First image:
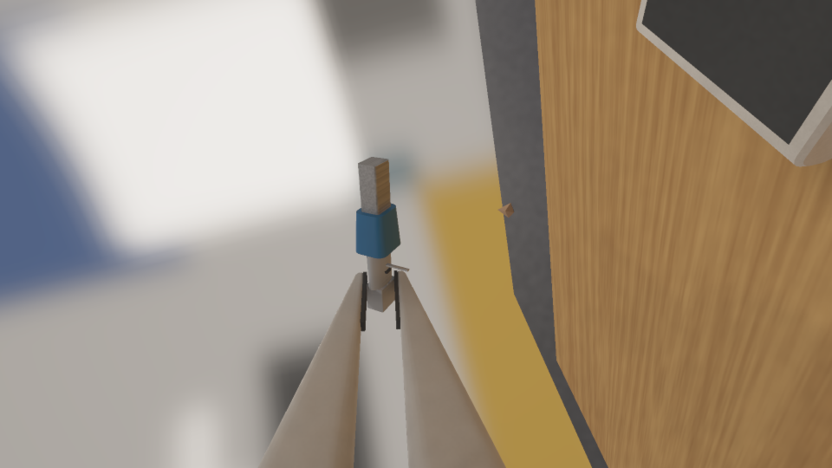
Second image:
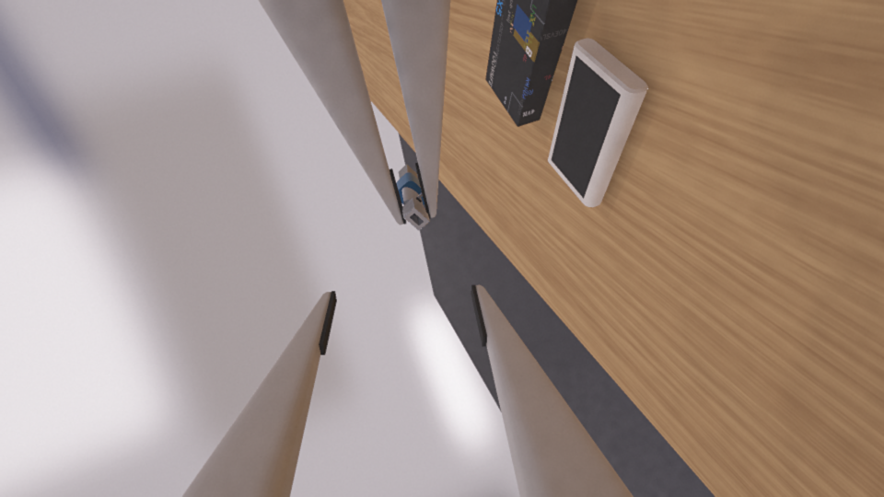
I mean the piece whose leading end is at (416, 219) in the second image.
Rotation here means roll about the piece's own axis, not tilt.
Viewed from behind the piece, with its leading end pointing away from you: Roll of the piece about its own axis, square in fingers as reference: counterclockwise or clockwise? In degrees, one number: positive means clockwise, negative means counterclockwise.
31
